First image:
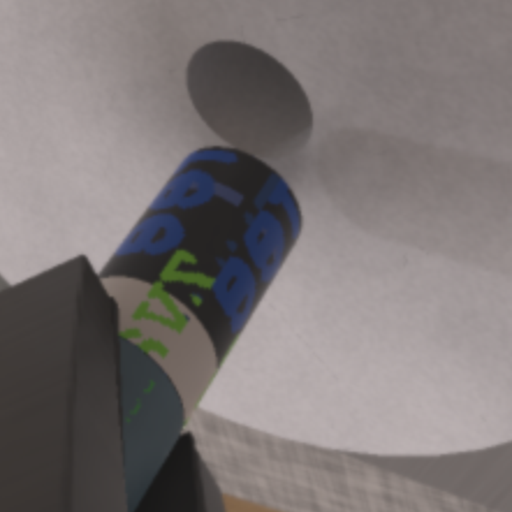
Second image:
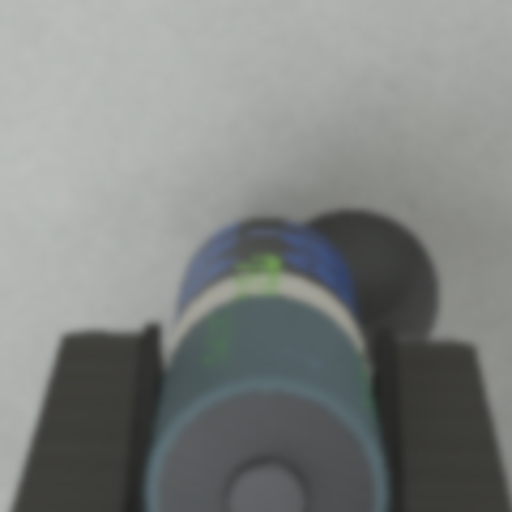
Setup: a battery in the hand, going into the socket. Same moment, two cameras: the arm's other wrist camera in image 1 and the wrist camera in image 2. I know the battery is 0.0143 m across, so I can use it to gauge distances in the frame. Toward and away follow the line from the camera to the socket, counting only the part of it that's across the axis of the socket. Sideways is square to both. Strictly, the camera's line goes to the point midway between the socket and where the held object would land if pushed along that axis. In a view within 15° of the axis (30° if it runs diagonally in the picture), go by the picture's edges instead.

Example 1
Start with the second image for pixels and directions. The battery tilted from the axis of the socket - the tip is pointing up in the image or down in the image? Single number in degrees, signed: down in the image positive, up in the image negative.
-5
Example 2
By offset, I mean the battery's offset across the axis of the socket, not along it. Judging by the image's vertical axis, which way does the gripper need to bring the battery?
Down
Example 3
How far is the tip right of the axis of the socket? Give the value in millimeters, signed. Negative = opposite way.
-7.2
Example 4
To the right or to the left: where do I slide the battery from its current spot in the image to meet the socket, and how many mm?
To the right, 7.2 mm
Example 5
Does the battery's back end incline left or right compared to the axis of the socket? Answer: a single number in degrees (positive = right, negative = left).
0
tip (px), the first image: (239, 201)
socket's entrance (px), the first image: (248, 100)
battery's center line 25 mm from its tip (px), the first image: (127, 365)
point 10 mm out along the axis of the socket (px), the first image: (201, 156)
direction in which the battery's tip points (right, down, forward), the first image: [0.49, -0.47, 0.73]
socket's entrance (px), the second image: (351, 297)
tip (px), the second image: (266, 301)
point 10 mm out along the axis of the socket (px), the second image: (355, 313)
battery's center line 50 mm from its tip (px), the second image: (266, 496)
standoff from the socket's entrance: 7.8 mm
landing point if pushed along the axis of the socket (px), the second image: (266, 289)
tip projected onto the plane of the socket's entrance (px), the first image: (273, 156)
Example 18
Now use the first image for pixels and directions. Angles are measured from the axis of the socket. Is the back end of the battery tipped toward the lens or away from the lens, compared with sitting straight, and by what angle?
Toward the lens, 5°
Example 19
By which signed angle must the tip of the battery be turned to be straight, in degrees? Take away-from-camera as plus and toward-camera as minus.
-5°
